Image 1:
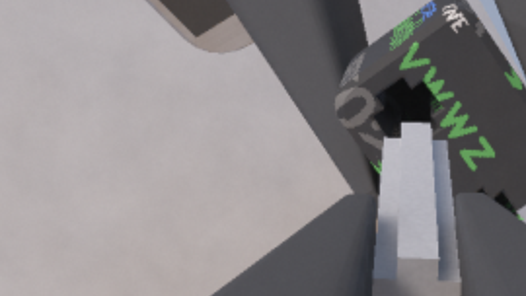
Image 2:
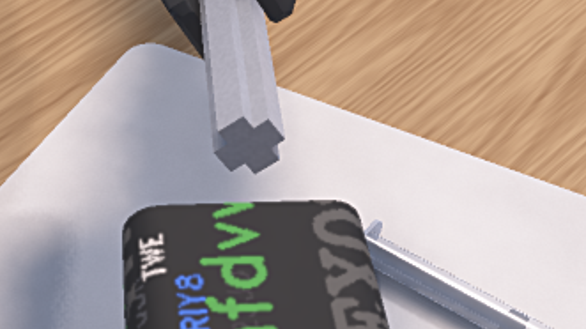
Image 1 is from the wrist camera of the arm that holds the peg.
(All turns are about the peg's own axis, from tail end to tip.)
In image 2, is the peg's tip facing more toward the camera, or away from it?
Toward
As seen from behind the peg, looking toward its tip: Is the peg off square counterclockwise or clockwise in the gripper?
Clockwise
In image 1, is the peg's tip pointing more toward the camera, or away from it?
Away
